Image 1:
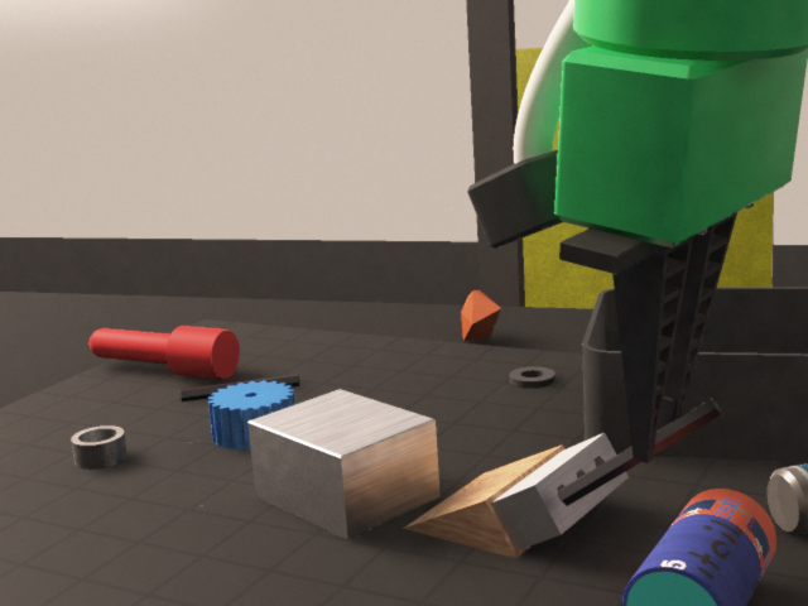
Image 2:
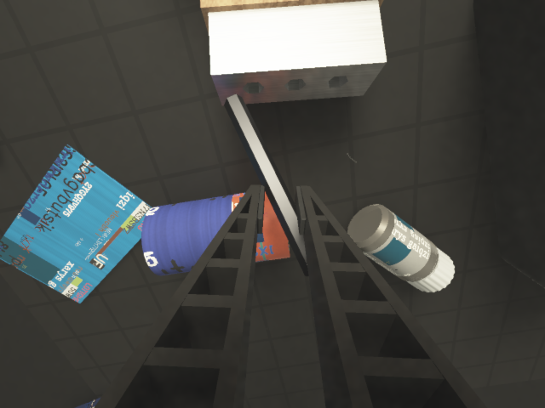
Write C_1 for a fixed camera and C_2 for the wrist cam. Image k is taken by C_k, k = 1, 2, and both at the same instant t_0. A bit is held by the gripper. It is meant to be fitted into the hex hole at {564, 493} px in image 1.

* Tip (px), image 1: (562, 498)
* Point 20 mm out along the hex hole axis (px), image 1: (606, 477)
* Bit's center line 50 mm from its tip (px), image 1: (680, 427)
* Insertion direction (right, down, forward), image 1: [-0.66, 0.41, 0.63]
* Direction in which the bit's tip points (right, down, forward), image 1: [-0.78, 0.55, 0.30]
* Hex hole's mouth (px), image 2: (253, 88)
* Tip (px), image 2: (232, 100)
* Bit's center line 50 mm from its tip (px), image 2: (294, 227)
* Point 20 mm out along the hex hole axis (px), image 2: (256, 141)
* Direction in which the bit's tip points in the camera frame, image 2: [-0.41, -0.89, 0.21]
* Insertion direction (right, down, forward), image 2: [-0.07, -0.99, 0.13]
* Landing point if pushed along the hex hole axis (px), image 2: (231, 89)
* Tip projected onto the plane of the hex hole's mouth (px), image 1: (554, 501)

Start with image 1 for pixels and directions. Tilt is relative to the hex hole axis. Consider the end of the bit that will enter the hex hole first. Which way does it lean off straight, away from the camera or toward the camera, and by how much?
Toward the camera, 19.7°

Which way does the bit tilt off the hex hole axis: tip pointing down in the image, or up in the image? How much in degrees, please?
Down, 8.6°

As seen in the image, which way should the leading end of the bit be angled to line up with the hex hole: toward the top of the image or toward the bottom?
top

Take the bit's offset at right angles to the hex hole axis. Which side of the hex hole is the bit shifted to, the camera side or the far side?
The camera side, 7.5 mm.

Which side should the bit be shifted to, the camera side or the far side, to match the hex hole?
The far side, 7.5 mm.

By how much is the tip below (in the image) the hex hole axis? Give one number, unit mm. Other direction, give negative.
1.3

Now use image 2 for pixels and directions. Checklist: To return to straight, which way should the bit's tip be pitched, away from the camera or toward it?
The tip should be pitched 6.9° toward the camera.

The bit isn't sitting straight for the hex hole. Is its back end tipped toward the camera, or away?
Toward
